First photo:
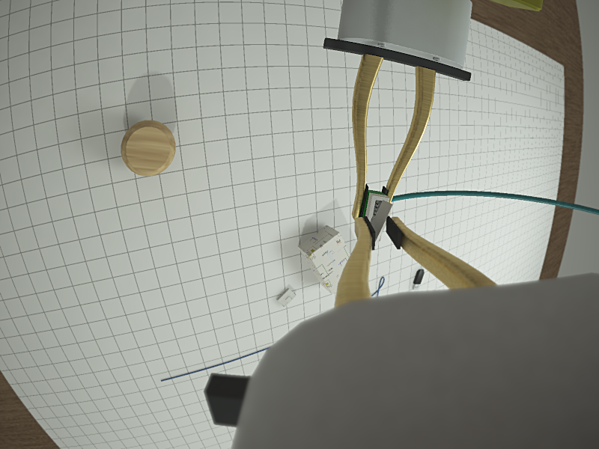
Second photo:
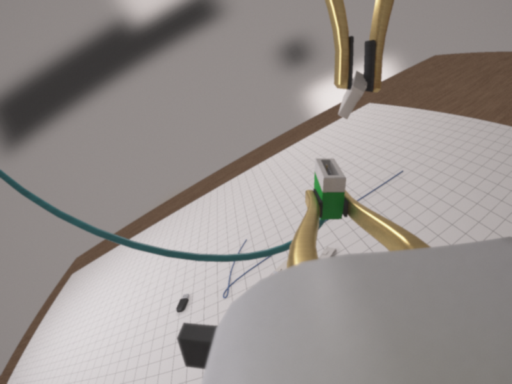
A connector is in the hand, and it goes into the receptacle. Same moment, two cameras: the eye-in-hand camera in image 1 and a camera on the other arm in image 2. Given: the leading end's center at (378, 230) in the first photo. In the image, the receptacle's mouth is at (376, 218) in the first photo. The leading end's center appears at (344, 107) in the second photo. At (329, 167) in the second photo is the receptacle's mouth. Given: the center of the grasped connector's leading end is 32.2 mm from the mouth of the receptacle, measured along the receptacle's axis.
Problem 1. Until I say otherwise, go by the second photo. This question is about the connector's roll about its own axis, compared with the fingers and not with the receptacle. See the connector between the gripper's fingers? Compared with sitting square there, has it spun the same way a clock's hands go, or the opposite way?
It has spun the same way as a clock's hands, by 28°.

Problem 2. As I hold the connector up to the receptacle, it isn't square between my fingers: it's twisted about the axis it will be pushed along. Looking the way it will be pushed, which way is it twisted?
Clockwise

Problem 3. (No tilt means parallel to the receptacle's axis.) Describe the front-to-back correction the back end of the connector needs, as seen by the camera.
Leaning away from the camera

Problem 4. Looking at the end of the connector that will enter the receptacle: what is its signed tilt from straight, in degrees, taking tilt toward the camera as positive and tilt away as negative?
-20°

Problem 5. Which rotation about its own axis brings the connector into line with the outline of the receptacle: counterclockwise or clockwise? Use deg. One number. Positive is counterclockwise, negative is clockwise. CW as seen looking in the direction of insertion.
16

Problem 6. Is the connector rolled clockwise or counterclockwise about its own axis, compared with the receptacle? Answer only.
clockwise

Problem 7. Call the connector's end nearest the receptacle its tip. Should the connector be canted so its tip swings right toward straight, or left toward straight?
Right

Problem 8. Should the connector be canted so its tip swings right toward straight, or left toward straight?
Right
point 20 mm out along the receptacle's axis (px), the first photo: (384, 226)
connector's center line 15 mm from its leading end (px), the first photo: (377, 224)
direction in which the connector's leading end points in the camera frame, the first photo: [0.28, 0.22, 0.94]
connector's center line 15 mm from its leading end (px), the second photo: (358, 83)
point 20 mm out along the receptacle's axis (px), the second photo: (331, 130)
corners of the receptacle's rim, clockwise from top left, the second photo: (320, 159), (330, 159), (339, 175), (328, 175)
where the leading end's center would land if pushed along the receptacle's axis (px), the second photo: (341, 167)
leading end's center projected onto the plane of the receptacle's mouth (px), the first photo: (366, 216)

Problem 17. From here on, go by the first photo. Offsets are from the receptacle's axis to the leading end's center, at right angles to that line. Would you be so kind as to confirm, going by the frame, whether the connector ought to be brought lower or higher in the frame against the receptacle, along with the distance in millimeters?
Lower, 1 mm

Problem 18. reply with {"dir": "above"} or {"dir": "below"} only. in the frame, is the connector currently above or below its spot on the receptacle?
{"dir": "above"}

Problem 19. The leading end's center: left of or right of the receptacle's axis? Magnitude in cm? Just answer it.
left, 0.7 cm

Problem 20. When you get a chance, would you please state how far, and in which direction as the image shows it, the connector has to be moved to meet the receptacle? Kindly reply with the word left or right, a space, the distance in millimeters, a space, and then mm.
right 7 mm

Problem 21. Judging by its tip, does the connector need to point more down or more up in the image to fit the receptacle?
up

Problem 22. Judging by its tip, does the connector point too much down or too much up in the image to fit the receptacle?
down
